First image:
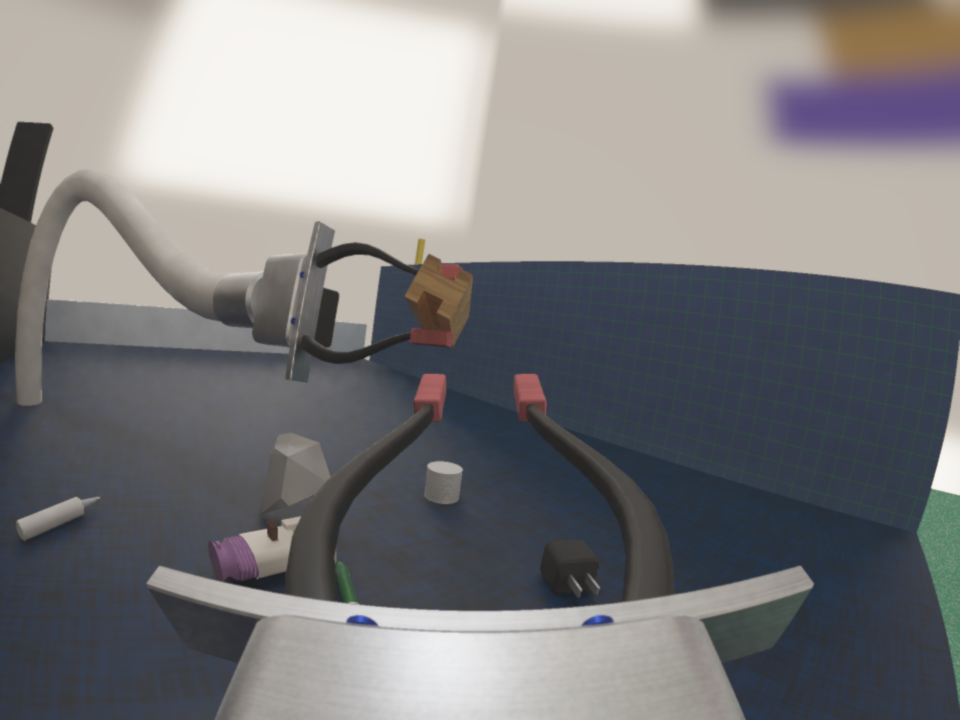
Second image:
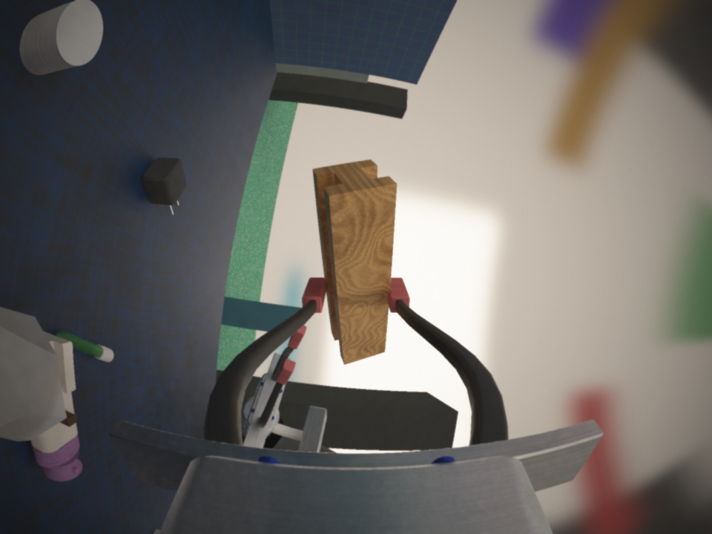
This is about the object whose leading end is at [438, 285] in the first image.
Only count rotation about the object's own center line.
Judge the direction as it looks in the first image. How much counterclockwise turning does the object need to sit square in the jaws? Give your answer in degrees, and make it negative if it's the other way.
+20
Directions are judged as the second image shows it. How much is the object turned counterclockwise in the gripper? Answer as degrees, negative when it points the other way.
+20
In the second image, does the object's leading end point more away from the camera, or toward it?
Away
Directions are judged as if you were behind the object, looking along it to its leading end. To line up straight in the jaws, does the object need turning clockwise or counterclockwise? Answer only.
Clockwise
